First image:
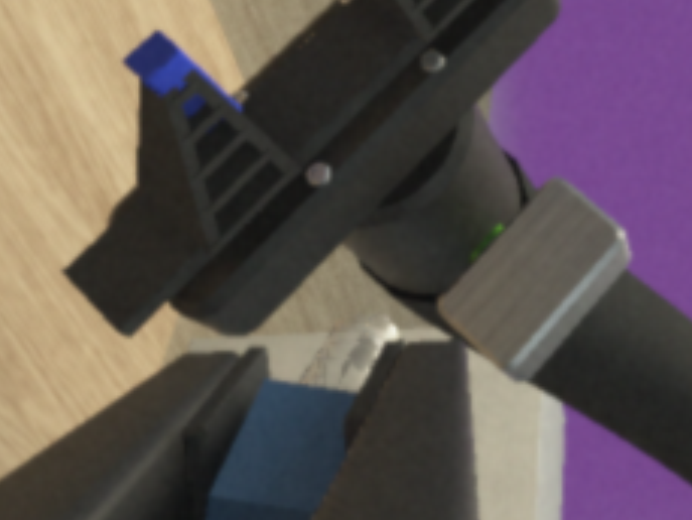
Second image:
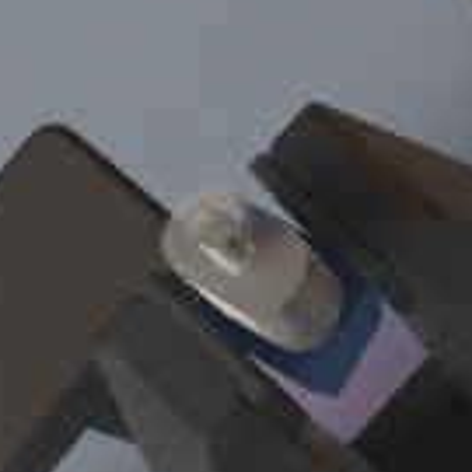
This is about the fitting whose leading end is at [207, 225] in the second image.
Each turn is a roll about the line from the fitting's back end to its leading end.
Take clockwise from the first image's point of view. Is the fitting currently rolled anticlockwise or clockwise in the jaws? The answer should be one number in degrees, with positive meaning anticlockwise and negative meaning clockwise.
-13
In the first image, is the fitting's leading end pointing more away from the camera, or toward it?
Away
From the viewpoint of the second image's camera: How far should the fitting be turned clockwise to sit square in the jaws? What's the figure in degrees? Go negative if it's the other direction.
13
